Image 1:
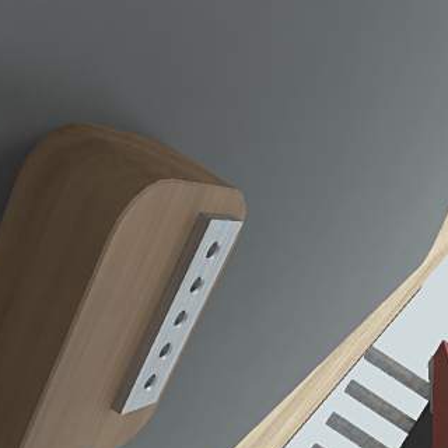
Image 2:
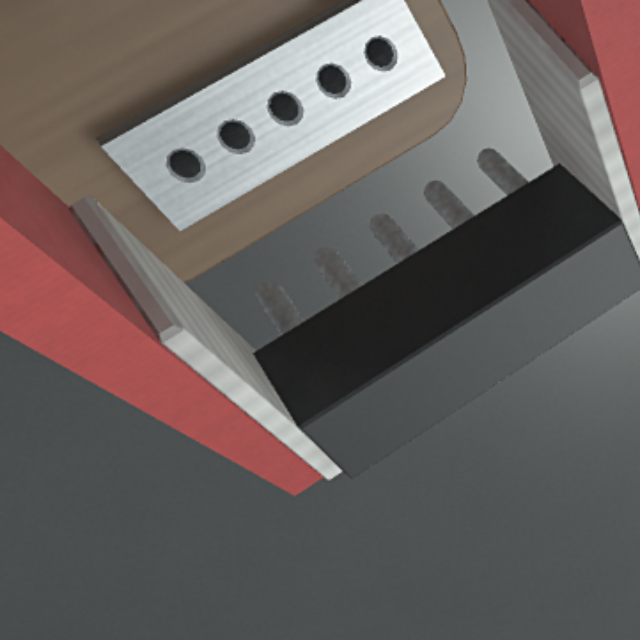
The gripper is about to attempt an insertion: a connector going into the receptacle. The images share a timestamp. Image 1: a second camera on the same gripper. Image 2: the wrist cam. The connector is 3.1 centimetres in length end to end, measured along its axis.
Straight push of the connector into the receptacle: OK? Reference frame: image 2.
Yes. It's lined up and straight, so slide it straight in.
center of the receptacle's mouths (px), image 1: (181, 319)
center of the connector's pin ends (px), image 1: (330, 418)
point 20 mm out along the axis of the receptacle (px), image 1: (260, 371)
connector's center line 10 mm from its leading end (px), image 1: (370, 444)
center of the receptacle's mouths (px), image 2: (285, 108)
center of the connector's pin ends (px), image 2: (382, 225)
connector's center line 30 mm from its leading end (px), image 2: (482, 345)
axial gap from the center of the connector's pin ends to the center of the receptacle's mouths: 37.5 mm
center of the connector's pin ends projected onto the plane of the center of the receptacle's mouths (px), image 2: (284, 107)
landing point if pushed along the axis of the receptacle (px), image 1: (180, 319)

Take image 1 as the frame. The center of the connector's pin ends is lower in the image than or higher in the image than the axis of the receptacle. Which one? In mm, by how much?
lower, 0.1 mm
